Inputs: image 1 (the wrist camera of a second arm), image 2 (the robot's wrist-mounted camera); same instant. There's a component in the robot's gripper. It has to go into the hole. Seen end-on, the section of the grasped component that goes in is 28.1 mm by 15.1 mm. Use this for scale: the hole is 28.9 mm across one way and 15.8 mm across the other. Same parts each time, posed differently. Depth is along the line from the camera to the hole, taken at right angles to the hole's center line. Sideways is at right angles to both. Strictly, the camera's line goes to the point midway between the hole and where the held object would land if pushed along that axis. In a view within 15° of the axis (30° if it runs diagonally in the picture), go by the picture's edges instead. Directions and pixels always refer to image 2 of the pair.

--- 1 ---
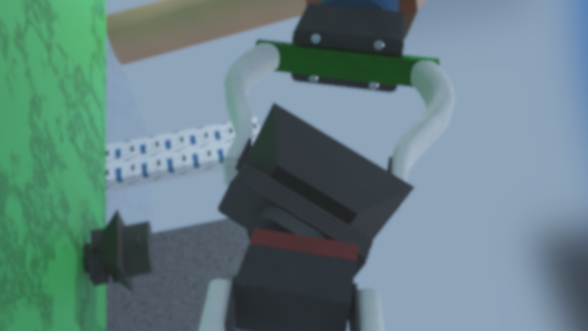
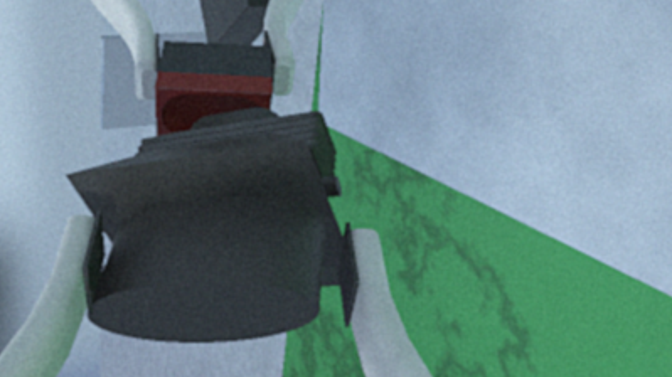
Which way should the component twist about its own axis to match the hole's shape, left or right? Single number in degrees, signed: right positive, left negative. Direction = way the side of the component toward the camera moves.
22
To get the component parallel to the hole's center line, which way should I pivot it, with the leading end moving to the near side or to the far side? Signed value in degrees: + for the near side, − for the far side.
-3
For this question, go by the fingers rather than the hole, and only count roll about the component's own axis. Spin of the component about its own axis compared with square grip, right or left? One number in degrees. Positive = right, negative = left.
-23
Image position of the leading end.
(239, 131)
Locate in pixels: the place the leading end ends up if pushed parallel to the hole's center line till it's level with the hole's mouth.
(240, 120)
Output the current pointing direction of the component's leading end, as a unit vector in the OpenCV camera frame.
[0.17, -0.61, 0.78]

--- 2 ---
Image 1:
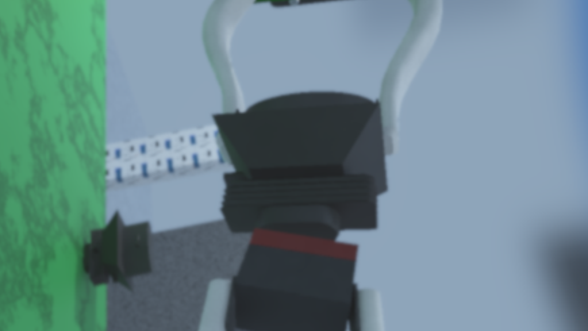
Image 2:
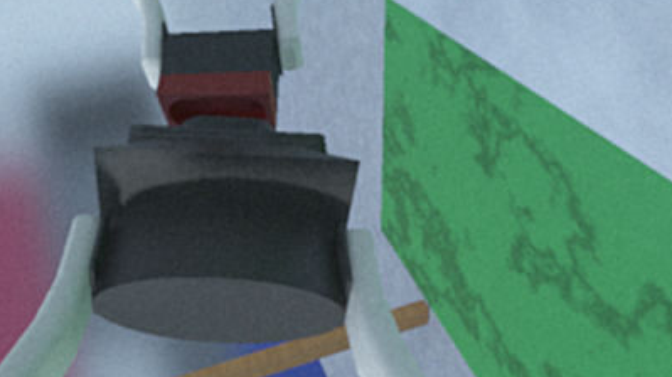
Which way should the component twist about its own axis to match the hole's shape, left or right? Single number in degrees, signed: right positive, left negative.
-11
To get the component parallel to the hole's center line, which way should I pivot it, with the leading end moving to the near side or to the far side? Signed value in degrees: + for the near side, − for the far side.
17
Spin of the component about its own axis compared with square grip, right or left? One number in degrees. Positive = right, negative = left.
0
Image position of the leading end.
(227, 137)
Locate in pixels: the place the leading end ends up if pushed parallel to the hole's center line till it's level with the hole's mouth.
(230, 111)
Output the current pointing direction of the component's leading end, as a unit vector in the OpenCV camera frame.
[0.03, -0.56, 0.83]

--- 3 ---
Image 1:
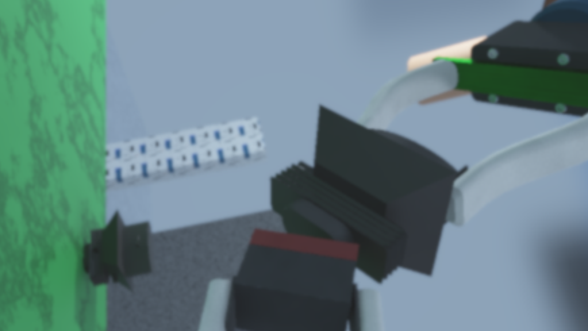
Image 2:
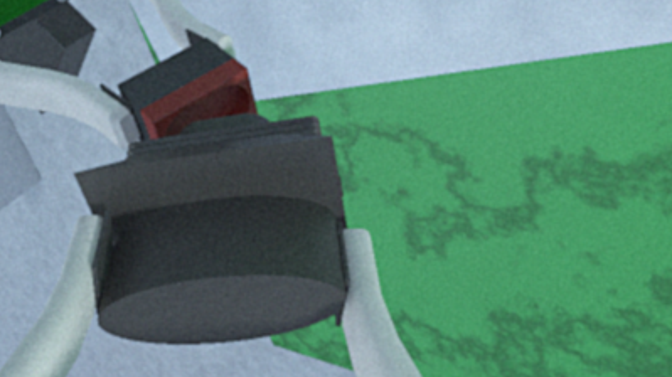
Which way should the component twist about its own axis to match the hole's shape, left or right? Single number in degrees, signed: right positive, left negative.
0
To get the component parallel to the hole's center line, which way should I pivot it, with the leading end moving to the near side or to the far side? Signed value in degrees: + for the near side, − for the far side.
18
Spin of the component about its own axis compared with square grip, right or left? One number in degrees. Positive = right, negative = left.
-14
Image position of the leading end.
(227, 137)
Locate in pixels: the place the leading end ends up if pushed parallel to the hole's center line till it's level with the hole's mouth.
(209, 119)
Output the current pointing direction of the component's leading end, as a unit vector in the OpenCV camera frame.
[0.03, -0.56, 0.83]
